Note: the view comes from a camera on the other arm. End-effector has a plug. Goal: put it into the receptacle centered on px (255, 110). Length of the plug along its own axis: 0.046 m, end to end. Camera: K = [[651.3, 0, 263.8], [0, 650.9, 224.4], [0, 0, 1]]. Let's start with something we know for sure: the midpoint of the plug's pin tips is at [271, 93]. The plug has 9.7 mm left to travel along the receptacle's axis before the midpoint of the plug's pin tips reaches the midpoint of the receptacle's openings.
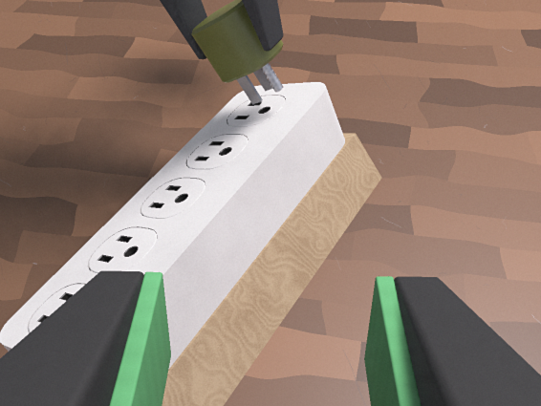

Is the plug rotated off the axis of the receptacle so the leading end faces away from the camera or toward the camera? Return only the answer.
Toward
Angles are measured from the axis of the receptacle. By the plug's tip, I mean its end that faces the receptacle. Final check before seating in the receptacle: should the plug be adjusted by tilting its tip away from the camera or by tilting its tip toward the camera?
It should be adjusted by tilting its tip 10° away from the camera.
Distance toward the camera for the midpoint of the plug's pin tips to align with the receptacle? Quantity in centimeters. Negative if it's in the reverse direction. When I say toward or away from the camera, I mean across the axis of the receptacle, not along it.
-1.1
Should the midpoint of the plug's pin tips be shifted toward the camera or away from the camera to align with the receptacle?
Away
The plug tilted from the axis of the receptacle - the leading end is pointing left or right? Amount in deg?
9° right
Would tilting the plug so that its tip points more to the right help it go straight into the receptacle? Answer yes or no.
no
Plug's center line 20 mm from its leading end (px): [249, 58]
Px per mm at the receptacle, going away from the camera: 0.8
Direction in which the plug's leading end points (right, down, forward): [0.53, 0.76, 0.38]
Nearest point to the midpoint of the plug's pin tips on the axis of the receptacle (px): [248, 94]
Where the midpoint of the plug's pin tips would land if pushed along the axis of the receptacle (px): [278, 109]
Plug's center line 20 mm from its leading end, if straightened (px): [256, 57]
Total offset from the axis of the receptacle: 1.5 cm
